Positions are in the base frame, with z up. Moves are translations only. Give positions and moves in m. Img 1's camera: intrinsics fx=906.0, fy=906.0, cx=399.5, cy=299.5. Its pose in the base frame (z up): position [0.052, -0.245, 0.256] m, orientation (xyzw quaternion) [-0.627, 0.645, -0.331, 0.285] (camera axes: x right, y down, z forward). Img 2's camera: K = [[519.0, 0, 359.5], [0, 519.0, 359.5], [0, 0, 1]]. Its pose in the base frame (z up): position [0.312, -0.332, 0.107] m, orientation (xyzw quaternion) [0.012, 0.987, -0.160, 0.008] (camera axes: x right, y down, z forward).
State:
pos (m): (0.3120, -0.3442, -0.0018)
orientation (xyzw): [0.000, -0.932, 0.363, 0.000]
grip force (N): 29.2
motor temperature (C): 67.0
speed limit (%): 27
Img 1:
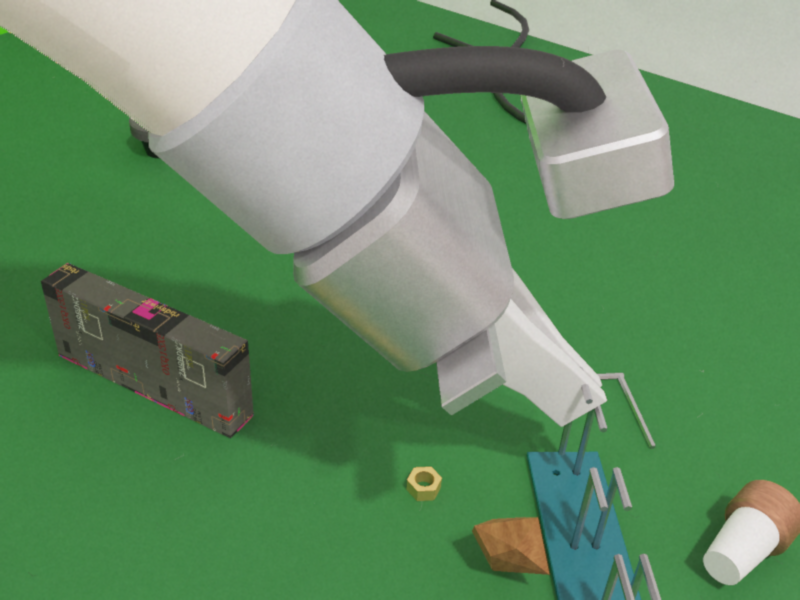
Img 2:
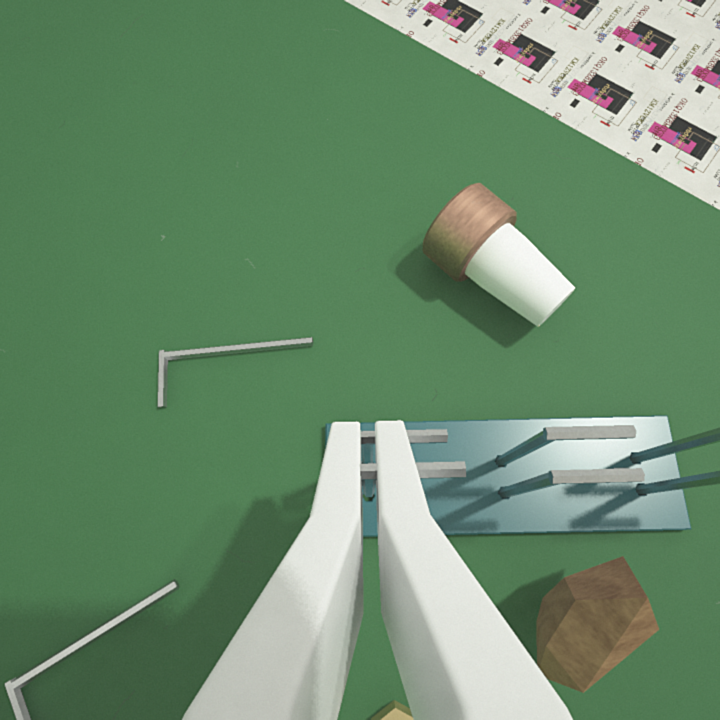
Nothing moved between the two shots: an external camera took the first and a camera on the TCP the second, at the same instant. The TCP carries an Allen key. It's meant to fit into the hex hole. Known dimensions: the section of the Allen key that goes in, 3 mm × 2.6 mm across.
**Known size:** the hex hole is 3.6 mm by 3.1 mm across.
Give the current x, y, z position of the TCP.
(0.3120, -0.3442, -0.0018)
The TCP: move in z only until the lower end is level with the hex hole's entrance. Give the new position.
(0.3120, -0.3442, -0.0142)
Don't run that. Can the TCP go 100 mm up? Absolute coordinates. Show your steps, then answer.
Now at (0.3120, -0.3442, -0.0018)
Move by (0.0000, 0.0000, 0.1000)
x: 0.3120 + 0.0000 = 0.3120
y: -0.3442 + 0.0000 = -0.3442
z: -0.0018 + 0.1000 = 0.0982
=> (0.3120, -0.3442, 0.0982)
